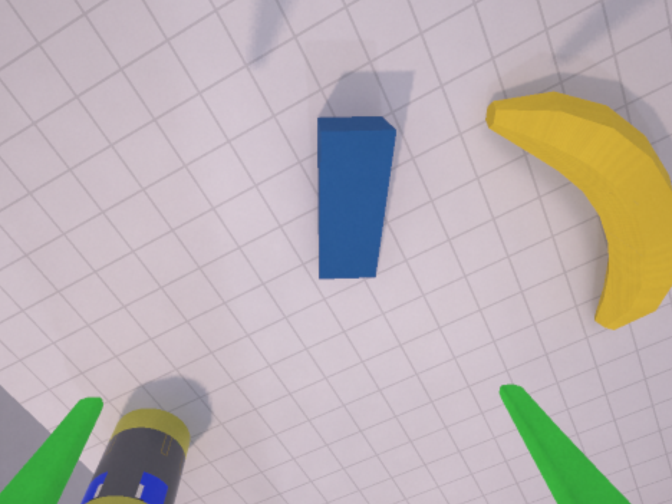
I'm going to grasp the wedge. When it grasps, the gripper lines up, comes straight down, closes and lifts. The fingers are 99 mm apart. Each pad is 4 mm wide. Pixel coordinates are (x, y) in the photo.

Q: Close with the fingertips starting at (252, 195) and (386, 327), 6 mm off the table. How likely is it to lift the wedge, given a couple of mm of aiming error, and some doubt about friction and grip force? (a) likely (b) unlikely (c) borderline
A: b
